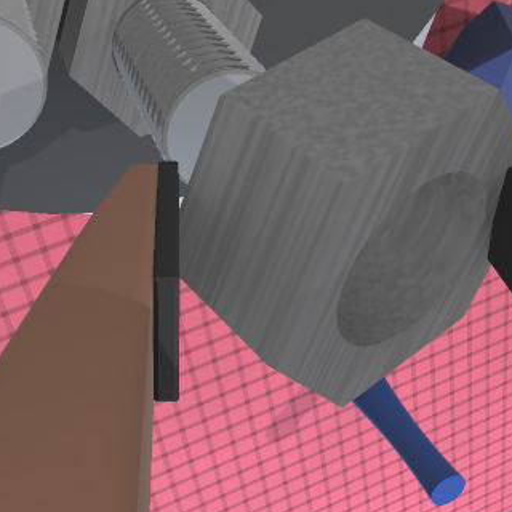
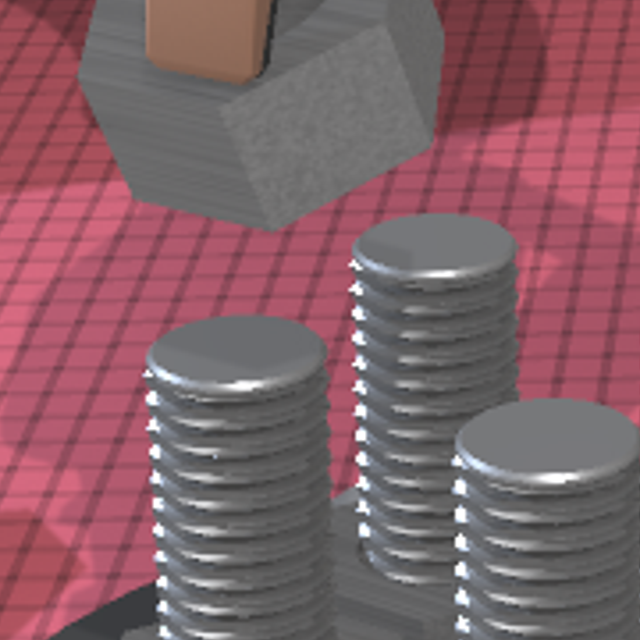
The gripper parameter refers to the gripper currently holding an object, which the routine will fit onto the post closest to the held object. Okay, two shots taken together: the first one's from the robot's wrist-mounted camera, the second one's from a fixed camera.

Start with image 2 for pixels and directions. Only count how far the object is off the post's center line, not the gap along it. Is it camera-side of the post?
Yes.
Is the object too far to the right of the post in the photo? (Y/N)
Y
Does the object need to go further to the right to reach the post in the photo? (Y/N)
N
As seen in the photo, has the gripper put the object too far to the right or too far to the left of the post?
It has put it too far to the right.
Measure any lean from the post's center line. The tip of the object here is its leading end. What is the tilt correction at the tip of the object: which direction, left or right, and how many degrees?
Left, 16.4°
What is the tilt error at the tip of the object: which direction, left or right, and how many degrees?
Right, 16.4°
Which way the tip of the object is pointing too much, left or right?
It points too much to the right.
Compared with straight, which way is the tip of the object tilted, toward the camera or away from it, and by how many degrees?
Away from the camera, 17.2°
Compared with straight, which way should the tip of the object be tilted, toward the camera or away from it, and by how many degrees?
Toward the camera, 17.2°
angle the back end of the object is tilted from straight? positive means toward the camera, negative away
+17.2°
